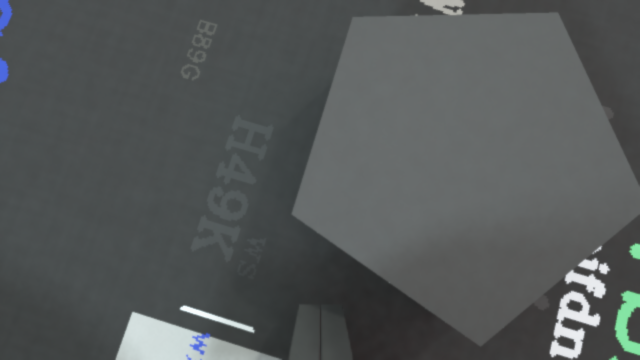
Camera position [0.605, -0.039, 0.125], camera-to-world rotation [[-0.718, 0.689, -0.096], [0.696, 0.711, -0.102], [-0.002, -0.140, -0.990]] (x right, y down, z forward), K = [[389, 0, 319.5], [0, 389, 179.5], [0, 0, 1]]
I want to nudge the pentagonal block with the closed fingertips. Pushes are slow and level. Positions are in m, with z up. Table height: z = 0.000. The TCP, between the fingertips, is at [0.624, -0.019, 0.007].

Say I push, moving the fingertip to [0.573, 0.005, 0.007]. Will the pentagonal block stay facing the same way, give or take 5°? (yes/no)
no
